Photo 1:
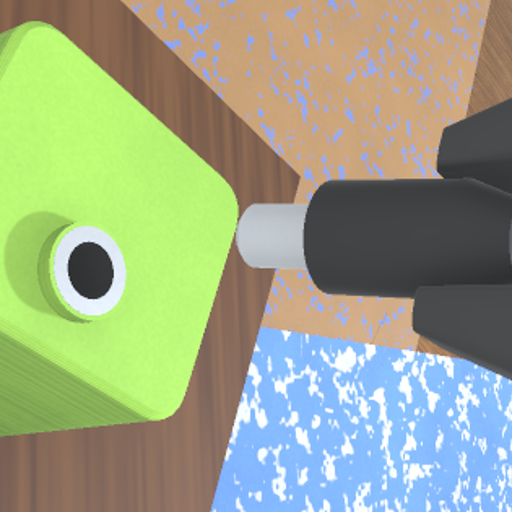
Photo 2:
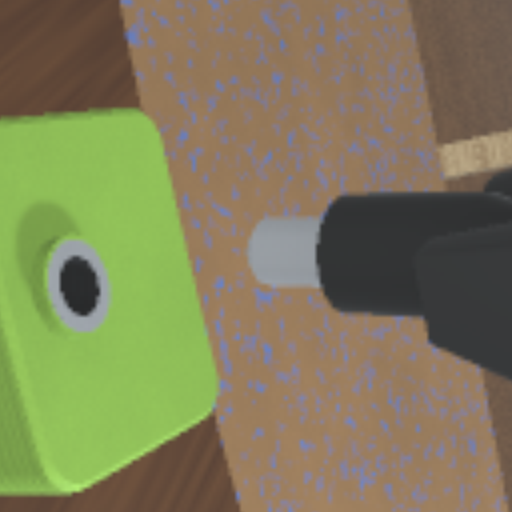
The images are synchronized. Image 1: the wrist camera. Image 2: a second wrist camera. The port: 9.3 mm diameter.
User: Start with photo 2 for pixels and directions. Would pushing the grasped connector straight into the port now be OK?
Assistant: Not yet. Tilt the grasped connector's tail end 10° up in the image and 6° away from the camera, pivoting on its tip. Then slide it straight in.
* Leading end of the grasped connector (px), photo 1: (249, 235)
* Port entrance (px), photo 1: (91, 270)
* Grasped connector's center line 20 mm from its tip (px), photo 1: (372, 237)
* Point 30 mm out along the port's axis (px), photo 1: (233, 238)
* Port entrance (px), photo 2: (79, 286)
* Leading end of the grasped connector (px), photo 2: (260, 251)
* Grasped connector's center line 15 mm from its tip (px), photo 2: (355, 253)
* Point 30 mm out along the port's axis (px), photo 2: (242, 255)
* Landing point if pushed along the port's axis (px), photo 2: (79, 285)
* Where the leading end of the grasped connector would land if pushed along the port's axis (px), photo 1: (90, 270)
